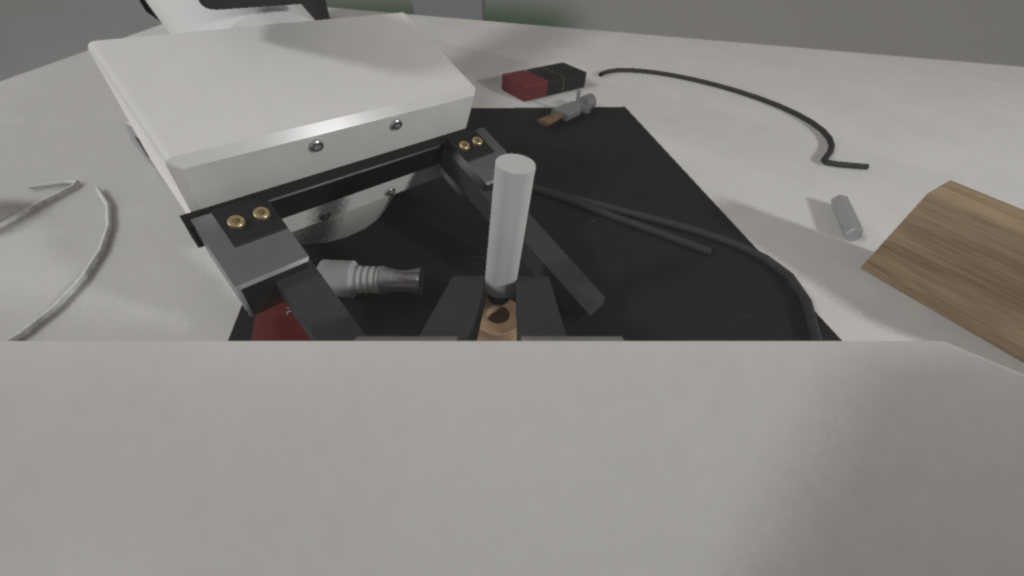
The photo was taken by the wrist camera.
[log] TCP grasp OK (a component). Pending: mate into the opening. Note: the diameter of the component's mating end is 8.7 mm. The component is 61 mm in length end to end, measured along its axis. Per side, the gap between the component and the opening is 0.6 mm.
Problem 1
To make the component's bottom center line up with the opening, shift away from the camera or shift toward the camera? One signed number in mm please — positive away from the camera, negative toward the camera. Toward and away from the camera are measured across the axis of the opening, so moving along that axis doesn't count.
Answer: -4.1

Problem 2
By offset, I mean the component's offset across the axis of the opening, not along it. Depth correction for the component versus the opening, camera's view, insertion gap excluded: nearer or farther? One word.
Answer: nearer

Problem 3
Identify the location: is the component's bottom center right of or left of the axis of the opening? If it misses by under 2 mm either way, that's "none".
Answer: none

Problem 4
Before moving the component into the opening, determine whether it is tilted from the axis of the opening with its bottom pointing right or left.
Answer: left

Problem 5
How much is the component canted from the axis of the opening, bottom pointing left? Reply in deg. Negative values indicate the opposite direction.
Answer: +3

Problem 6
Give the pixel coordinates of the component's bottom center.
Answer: [498, 298]

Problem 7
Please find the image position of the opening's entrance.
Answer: [498, 314]

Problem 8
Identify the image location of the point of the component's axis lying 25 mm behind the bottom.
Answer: [504, 252]

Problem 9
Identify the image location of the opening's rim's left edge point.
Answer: [486, 313]

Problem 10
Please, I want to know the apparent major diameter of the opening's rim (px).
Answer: 24 px

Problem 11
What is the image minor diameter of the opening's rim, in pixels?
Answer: 18 px

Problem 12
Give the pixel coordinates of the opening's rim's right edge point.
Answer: [509, 314]

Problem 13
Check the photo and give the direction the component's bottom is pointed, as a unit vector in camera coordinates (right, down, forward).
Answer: [-0.12, 0.70, 0.70]

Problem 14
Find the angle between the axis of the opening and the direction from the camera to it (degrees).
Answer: 41 degrees

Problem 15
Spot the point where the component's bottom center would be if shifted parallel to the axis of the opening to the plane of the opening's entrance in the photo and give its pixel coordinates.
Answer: [498, 307]

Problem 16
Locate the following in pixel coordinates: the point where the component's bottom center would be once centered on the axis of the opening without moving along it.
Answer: [498, 305]
